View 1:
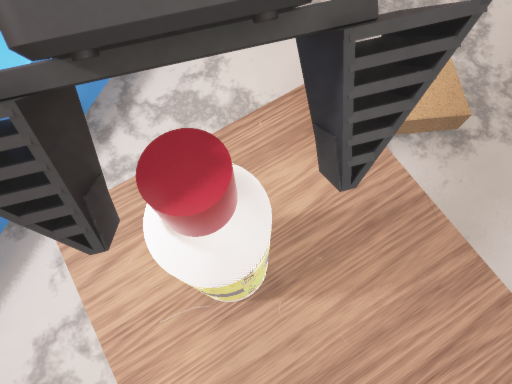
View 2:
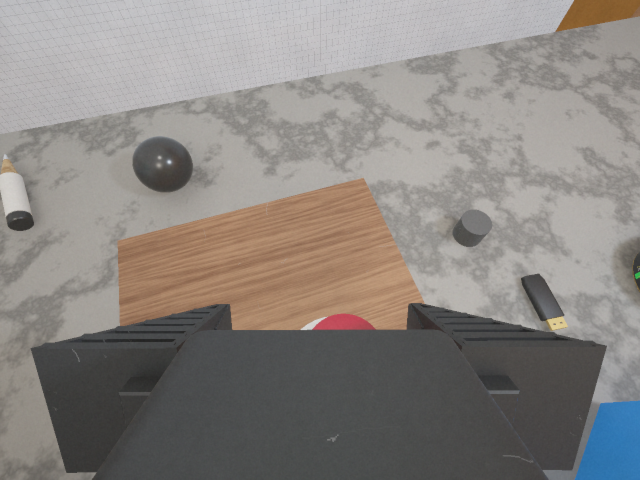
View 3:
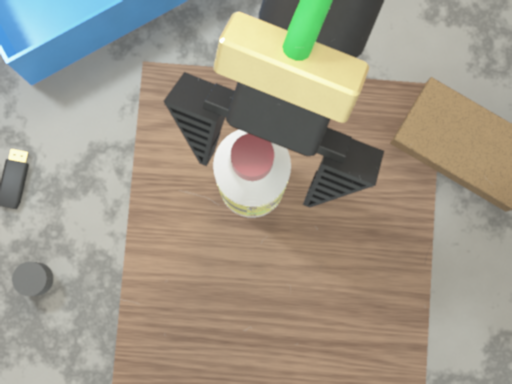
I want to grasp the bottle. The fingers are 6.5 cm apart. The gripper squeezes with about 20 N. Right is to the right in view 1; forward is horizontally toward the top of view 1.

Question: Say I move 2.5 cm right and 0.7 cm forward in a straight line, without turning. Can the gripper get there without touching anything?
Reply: No.
